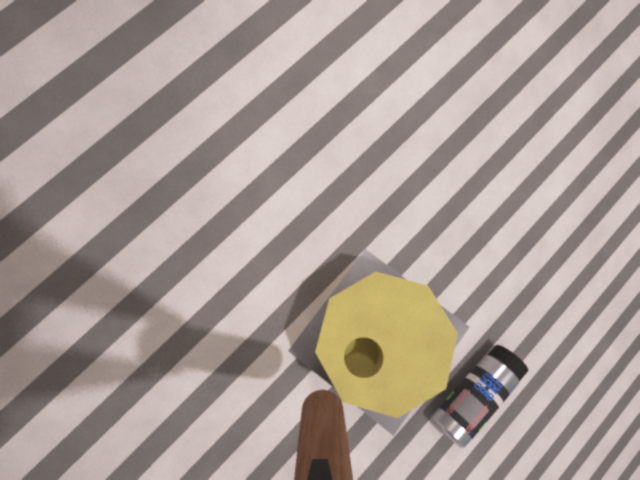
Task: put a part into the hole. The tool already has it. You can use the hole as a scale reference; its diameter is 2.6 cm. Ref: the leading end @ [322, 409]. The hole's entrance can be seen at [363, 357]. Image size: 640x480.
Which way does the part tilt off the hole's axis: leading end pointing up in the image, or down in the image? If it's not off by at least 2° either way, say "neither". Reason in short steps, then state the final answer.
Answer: Leading end at [322, 409]
50 mm back along its center line: [323, 450]
If it were straight, that would be at [321, 432]
The difference has a component of 18.5 px down in the image
At about 2.19 px/mm, that's 18.5 / 2.19 = 8.4 mm
Its back end leans asin(8.4 / 50) = 10° that way, so its leading end points up in the image
Final answer: up
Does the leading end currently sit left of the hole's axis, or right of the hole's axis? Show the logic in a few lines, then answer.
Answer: Leading end at [322, 409], hole at [363, 357]
Gap along the axis ≈ 17.3 mm
Pushed straight in, it lands at [322, 403]
Its miss has a component of 41.3 px left
Scale that way ≈ 1.53 px/mm
Offset = 41.3 / 1.53 = 27.0 mm
Final answer: left
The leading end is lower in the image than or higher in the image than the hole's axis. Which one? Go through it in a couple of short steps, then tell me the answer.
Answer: Leading end at [322, 409], hole at [363, 357]
Gap along the axis ≈ 17.3 mm
Pushed straight in, it lands at [322, 403]
Its miss has a component of 45.7 px down in the image
Scale that way ≈ 1.6 px/mm
Offset = 45.7 / 1.6 = 28.6 mm
Final answer: lower
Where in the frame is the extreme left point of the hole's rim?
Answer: [343, 357]
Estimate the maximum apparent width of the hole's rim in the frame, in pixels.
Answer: 41 px
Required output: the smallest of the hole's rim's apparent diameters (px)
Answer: 39 px
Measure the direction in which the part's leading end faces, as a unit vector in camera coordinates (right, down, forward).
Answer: [0.00, 0.00, 1.00]
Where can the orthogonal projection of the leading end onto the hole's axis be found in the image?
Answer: [366, 360]
